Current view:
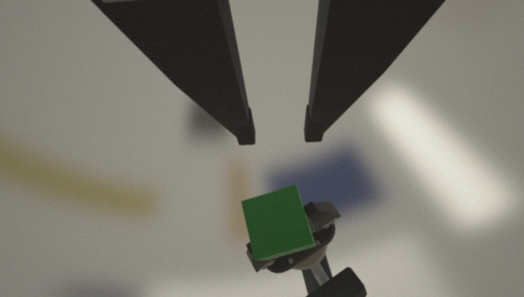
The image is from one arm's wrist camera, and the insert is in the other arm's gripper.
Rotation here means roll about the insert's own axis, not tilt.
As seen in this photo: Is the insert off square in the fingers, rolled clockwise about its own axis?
Yes

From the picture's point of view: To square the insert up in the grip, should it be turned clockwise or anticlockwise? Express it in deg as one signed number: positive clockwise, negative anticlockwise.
-17

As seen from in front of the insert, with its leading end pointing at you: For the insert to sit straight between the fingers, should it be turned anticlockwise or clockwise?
Anticlockwise

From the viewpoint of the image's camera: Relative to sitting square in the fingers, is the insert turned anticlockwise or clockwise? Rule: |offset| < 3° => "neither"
Clockwise
